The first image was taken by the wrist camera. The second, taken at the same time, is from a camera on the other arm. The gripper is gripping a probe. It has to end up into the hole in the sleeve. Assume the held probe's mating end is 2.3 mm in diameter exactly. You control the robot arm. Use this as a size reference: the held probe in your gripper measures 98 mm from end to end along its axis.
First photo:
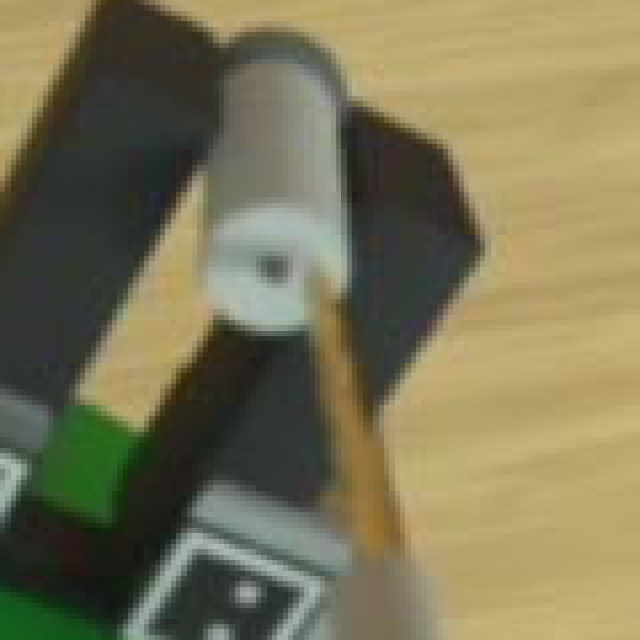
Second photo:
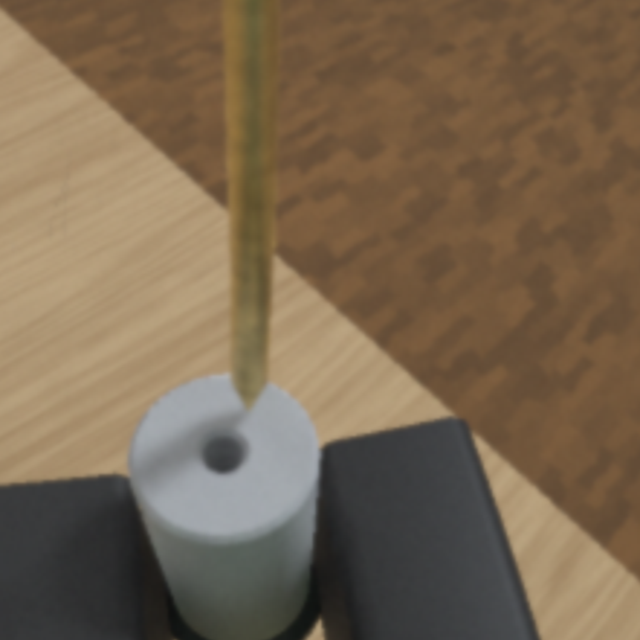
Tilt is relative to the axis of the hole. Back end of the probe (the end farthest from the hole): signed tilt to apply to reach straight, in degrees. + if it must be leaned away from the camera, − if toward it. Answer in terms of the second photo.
-2.6°

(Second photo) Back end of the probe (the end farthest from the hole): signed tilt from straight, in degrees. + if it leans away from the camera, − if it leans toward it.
2.6°

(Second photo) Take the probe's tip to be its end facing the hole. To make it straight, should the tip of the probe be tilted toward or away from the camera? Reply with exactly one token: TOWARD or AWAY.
AWAY

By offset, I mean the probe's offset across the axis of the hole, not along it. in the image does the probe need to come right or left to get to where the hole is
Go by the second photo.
left

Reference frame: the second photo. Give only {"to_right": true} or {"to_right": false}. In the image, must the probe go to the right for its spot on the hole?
{"to_right": false}

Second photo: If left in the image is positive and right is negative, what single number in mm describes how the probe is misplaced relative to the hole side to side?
-1.9 mm

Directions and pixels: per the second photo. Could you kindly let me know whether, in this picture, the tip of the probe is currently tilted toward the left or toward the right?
The tip is tilted toward the left.

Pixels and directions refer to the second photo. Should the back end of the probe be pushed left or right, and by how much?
Left, 3.4°

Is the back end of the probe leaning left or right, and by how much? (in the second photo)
Right, 3.4°

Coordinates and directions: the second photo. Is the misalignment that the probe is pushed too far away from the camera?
Yes

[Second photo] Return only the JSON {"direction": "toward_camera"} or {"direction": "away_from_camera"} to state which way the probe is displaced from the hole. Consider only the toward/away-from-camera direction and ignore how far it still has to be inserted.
{"direction": "away_from_camera"}
